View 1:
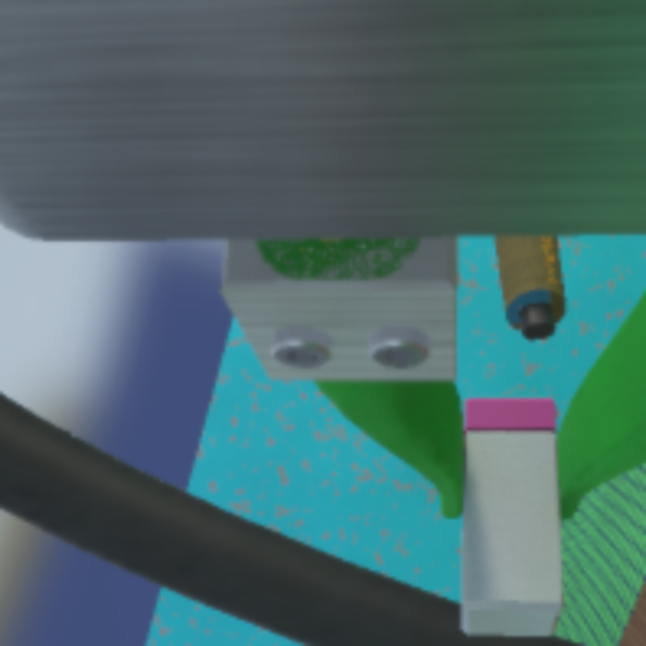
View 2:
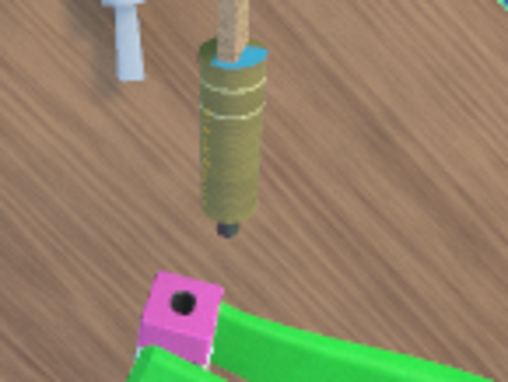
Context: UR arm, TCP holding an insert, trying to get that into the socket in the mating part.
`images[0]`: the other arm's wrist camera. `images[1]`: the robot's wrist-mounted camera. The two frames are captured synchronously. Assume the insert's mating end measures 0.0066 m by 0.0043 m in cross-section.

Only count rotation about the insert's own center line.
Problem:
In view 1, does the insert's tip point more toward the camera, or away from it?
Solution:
toward
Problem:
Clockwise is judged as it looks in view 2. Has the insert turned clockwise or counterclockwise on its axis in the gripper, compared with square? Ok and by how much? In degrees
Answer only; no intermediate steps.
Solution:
18° clockwise
